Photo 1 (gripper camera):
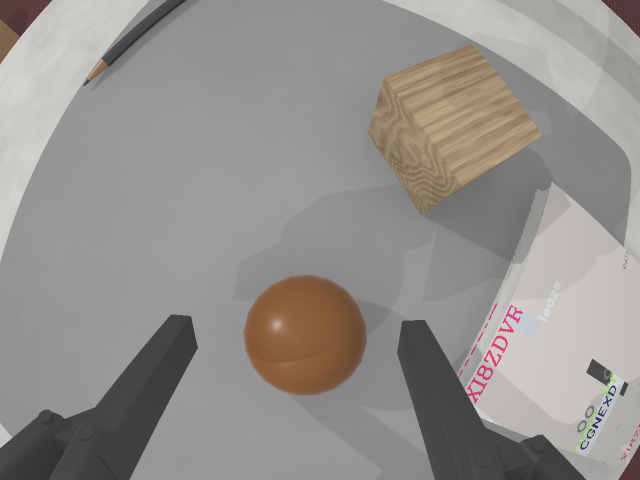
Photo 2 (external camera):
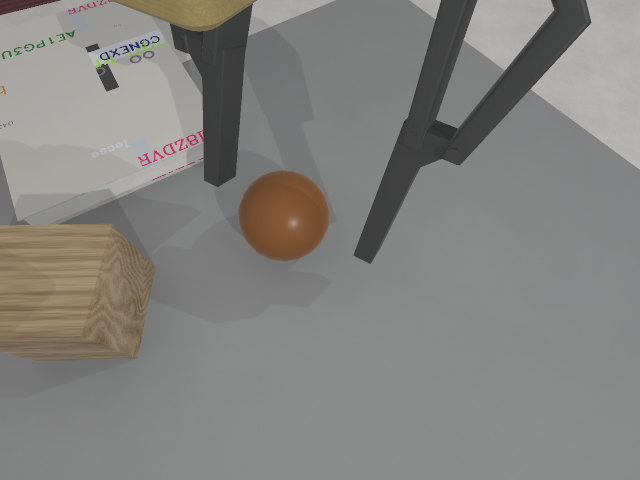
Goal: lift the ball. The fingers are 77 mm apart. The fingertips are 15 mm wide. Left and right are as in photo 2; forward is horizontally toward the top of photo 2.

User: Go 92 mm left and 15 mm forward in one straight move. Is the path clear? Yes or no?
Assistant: No
